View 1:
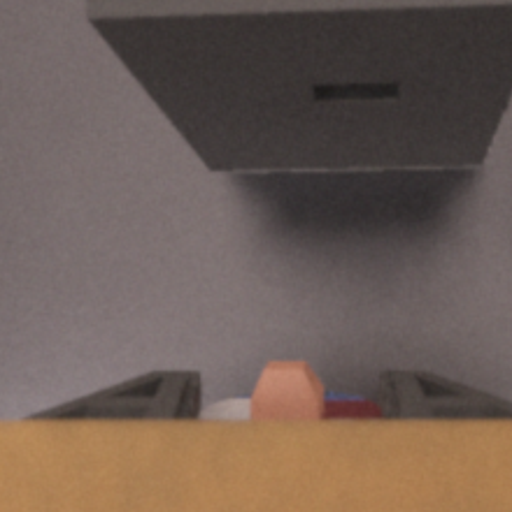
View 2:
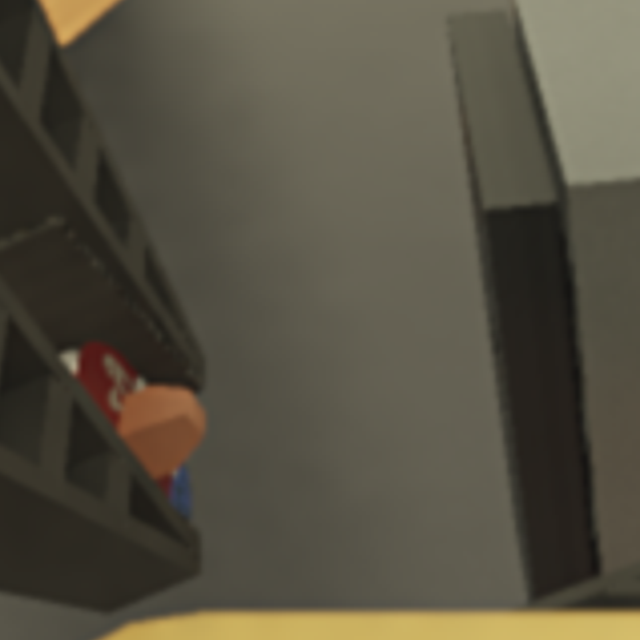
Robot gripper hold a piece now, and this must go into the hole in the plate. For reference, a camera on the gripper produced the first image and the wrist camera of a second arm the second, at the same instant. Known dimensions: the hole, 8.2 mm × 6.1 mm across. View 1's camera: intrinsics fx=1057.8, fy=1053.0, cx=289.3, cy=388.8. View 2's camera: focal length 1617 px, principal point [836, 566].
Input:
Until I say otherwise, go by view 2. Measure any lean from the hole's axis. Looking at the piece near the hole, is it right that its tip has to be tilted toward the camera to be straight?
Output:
No
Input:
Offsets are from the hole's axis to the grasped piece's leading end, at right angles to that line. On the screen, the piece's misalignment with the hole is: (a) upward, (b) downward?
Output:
(b) downward
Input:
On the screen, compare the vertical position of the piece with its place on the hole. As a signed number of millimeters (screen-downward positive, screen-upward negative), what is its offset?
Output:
+1.3 mm
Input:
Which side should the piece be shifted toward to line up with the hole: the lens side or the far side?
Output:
the lens side
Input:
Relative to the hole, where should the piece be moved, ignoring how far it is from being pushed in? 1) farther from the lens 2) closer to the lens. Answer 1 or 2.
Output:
2
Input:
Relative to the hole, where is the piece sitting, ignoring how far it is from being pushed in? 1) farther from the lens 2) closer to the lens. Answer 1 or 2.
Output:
1
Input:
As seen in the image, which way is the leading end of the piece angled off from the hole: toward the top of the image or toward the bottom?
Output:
top
